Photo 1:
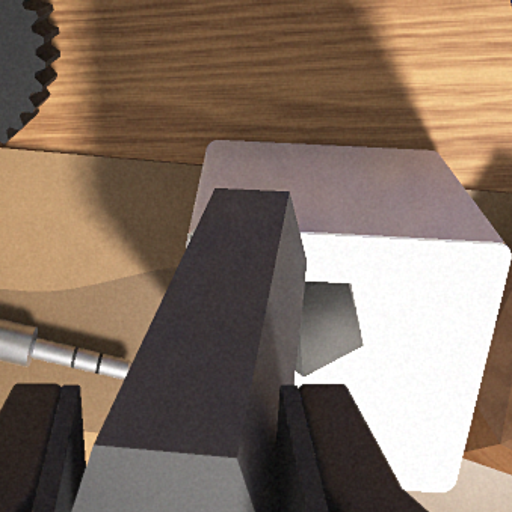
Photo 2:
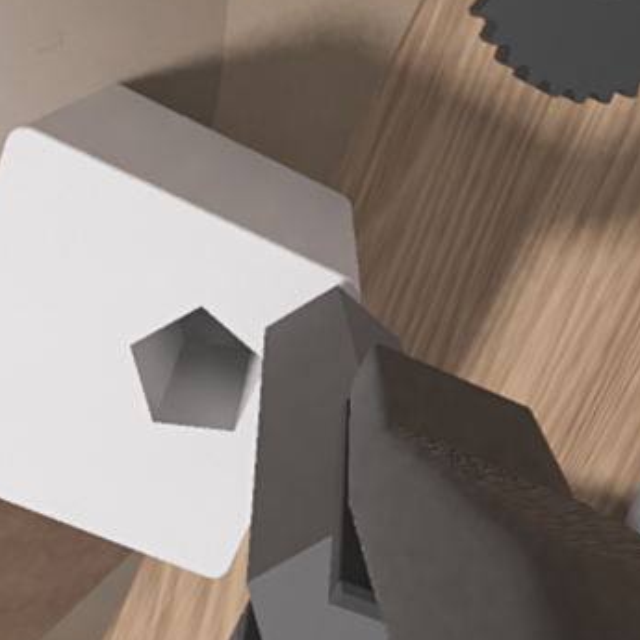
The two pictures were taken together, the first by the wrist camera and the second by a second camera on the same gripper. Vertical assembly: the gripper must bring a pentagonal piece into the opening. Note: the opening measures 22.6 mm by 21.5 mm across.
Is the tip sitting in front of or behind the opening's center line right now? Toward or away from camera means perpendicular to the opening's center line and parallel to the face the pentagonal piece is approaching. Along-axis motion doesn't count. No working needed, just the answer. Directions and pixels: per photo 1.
in front
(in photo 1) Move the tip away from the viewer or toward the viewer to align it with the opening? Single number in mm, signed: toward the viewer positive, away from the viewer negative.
-20.1
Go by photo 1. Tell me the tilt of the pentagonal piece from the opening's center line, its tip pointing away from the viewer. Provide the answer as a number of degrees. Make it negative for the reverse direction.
+1
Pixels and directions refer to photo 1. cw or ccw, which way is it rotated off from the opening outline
ccw
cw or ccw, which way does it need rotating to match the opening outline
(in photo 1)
cw
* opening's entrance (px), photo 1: (309, 325)
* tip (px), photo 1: (249, 239)
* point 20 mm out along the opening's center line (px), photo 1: (315, 372)
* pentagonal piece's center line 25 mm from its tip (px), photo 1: (235, 289)
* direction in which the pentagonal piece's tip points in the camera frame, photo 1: [0.16, -0.50, 0.85]
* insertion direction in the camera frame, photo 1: [0.08, -0.52, 0.85]
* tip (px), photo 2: (330, 355)
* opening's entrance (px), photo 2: (197, 374)
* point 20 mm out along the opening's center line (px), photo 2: (181, 421)
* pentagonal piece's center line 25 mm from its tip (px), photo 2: (338, 400)
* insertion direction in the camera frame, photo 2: [-0.04, -0.46, 0.89]
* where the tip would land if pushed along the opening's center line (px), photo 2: (330, 349)
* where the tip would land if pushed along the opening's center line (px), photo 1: (249, 234)
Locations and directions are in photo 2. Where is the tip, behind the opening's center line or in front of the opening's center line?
in front
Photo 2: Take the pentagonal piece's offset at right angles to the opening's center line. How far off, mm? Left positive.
-21.1 mm
